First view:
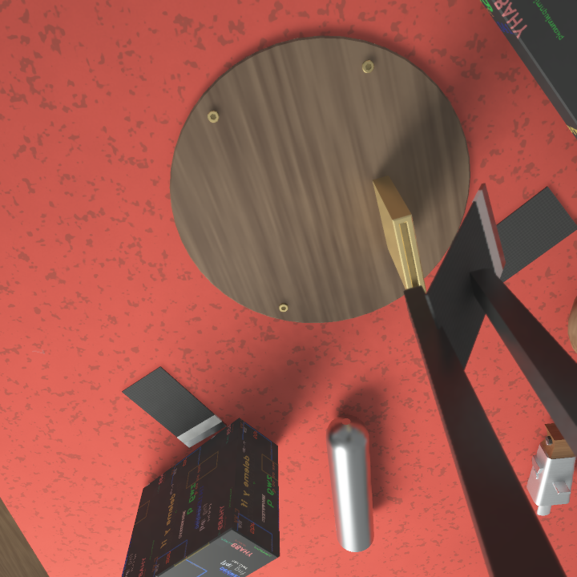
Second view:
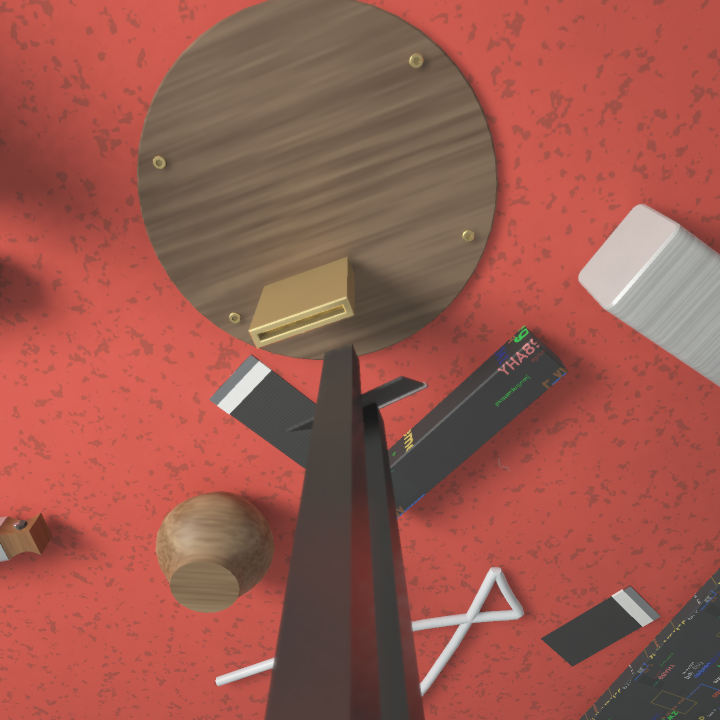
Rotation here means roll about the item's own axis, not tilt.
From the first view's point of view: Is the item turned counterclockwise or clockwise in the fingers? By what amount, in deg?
8° counterclockwise
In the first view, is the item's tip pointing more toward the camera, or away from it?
Away
